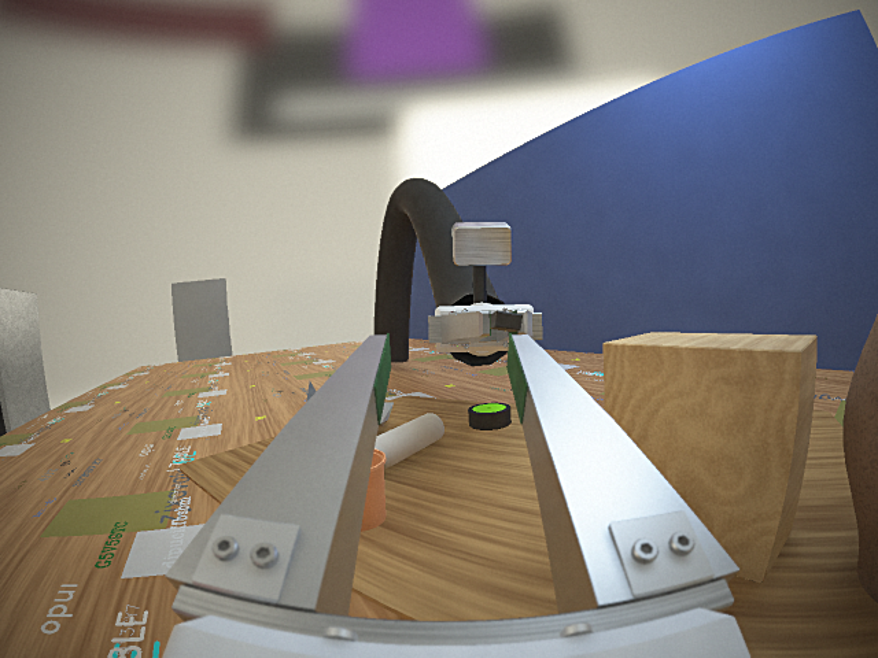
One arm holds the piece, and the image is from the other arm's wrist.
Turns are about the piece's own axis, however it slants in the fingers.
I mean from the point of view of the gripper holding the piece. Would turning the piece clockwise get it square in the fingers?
yes
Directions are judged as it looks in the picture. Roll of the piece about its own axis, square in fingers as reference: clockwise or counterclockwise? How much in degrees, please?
clockwise, 10 degrees
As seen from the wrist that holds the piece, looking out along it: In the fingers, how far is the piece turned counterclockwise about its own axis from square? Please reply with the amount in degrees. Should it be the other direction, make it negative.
10
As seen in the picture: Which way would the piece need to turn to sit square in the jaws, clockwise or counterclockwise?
counterclockwise
